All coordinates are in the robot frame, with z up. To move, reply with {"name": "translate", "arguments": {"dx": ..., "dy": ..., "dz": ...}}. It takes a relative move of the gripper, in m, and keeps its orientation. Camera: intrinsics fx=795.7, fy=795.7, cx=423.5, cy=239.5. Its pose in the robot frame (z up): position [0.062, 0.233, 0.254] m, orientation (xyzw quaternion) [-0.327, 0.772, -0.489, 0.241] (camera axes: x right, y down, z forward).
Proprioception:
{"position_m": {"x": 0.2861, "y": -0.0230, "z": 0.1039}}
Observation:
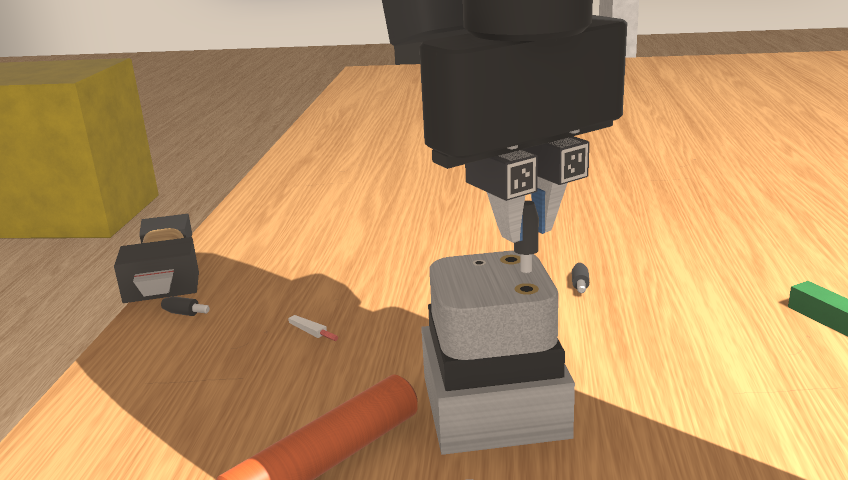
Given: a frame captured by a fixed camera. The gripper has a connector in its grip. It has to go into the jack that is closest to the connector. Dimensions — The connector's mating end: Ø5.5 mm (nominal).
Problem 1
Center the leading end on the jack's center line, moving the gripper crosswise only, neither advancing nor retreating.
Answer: {"name": "translate", "arguments": {"dx": -0.0002, "dy": 0.0000, "dz": 0.0000}}
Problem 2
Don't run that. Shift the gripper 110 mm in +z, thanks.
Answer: {"name": "translate", "arguments": {"dx": 0.0000, "dy": 0.0000, "dz": 0.1100}}
